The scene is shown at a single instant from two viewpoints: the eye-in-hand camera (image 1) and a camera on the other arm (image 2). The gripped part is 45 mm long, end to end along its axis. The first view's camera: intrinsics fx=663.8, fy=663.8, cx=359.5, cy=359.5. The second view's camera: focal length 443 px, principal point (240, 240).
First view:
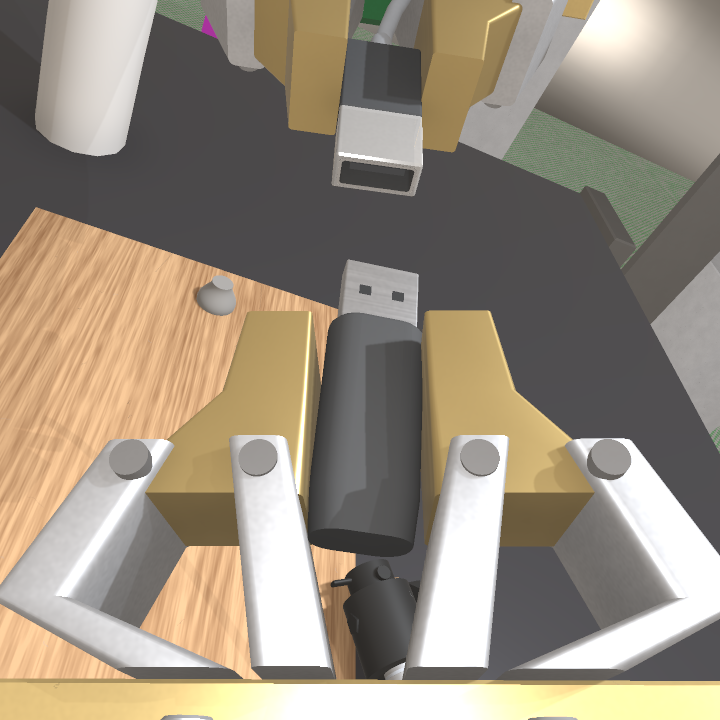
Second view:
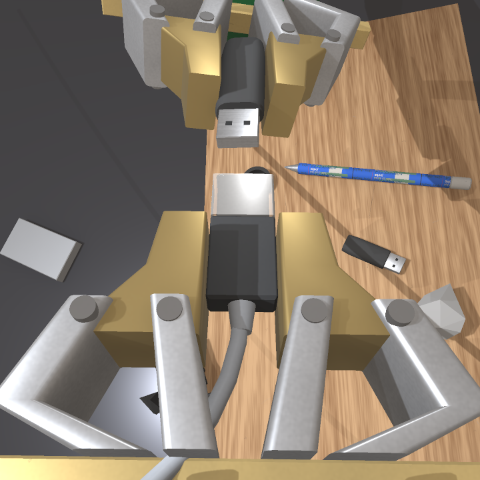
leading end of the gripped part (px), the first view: (380, 274)
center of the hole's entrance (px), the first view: (376, 176)
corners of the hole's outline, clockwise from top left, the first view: (342, 160), (415, 170), (409, 192), (338, 182)
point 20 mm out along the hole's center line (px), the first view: (373, 263)
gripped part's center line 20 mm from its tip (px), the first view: (372, 377)
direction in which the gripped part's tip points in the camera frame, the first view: [0.07, -0.84, 0.54]
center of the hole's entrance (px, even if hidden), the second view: (243, 182)
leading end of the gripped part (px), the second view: (237, 142)
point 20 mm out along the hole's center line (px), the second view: (243, 128)
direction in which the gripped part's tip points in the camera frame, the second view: [-0.05, 0.83, -0.55]
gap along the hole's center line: 18.5 mm
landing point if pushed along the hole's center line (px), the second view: (236, 192)
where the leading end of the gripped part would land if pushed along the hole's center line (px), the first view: (382, 195)
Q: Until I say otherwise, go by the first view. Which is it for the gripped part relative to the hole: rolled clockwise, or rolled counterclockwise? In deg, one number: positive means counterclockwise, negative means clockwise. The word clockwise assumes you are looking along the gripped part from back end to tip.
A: -4.6
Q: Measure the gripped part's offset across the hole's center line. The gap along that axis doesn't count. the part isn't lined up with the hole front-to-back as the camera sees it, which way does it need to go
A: forward, toward the camera
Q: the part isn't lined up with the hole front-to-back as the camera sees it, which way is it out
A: back, away from the camera
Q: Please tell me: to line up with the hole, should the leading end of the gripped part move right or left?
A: left
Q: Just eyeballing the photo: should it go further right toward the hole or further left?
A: It should go further left.
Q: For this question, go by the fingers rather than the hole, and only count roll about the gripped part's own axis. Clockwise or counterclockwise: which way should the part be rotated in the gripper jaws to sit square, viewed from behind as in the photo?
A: Counterclockwise
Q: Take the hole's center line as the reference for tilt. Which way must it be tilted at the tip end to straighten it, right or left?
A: left
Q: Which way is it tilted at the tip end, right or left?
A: right
